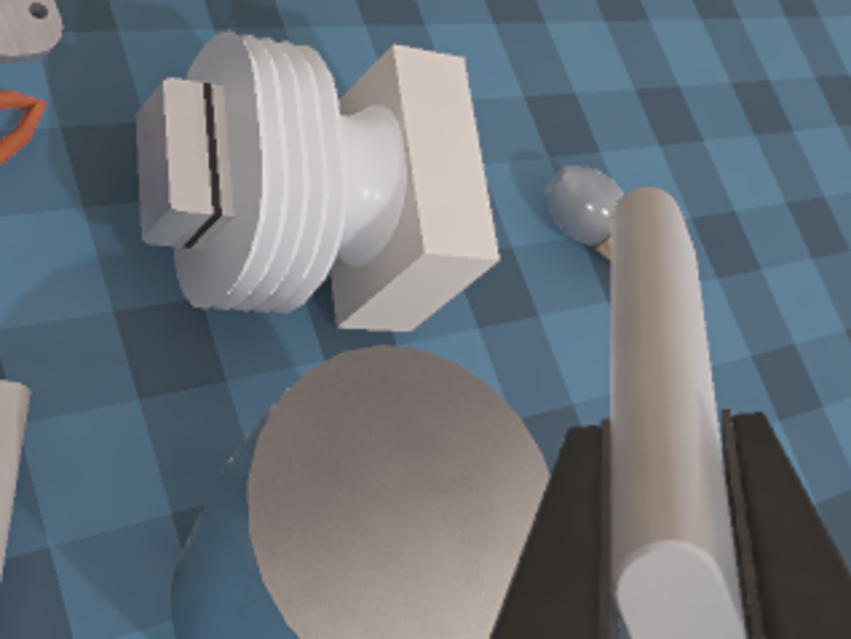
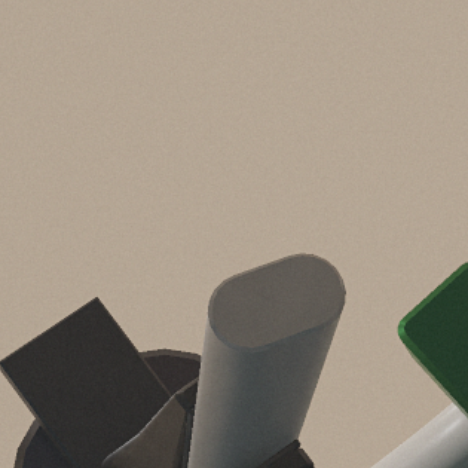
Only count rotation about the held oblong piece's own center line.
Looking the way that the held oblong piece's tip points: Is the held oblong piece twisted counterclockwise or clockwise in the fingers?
counterclockwise
